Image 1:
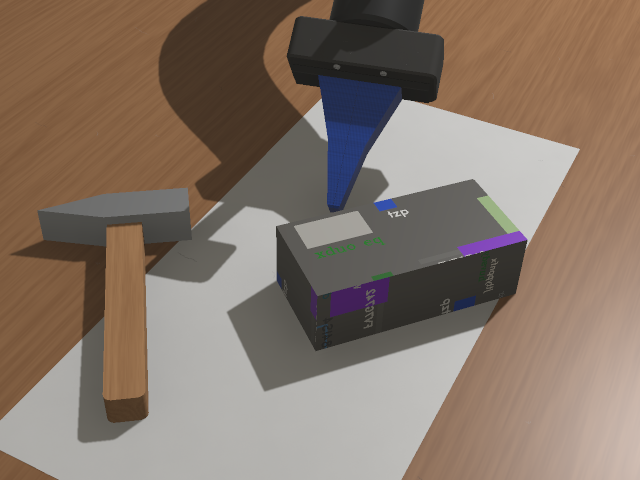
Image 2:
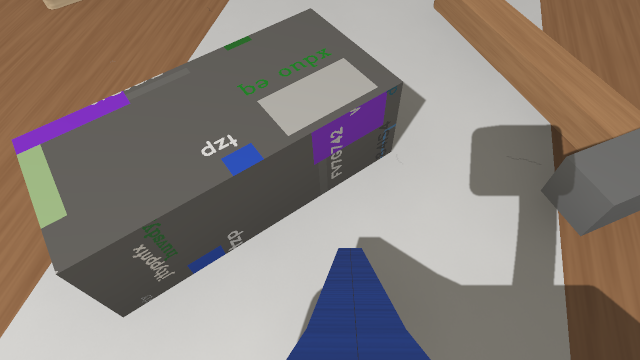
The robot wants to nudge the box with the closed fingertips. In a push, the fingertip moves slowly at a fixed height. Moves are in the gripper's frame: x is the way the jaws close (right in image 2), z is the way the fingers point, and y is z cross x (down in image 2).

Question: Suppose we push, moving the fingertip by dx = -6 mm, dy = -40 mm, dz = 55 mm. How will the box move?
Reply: It slides, and turns counterclockwise by about 15° (seen from above).
